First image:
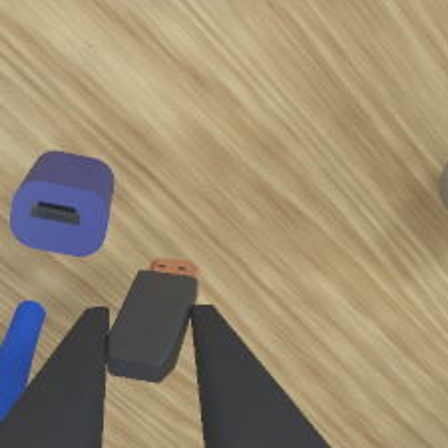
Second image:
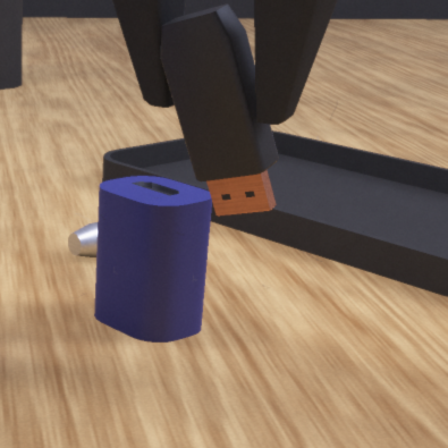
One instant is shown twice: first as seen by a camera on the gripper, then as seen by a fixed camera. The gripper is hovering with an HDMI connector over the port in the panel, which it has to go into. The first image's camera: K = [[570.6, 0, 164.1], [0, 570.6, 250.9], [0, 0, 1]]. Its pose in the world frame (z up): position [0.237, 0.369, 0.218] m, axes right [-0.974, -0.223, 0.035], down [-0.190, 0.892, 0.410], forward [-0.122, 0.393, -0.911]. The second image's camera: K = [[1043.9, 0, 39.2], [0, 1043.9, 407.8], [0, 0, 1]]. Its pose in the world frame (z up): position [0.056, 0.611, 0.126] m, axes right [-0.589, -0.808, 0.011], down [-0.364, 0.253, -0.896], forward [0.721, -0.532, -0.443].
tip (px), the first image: (175, 264)
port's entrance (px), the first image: (55, 212)
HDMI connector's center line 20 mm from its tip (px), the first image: (158, 308)
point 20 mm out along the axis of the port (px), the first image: (45, 239)
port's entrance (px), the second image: (157, 187)
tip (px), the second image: (248, 209)
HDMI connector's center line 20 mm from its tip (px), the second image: (224, 123)
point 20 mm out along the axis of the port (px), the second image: (162, 107)
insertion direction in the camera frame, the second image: [-0.01, 0.90, 0.44]
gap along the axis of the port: 0.42 cm
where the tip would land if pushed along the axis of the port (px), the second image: (246, 228)
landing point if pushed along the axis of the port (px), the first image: (174, 258)

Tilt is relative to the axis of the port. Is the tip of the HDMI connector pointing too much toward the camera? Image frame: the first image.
Yes

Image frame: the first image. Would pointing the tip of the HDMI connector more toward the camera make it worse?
Yes

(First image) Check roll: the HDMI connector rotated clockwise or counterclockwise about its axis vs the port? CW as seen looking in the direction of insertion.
counterclockwise

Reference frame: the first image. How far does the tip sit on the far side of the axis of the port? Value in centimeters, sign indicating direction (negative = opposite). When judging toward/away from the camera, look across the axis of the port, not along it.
1.07

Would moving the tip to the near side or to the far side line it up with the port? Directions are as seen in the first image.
near side

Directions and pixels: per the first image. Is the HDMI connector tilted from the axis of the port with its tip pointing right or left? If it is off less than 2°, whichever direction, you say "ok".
right

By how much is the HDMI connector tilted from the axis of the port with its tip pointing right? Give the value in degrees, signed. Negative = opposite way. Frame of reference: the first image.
14
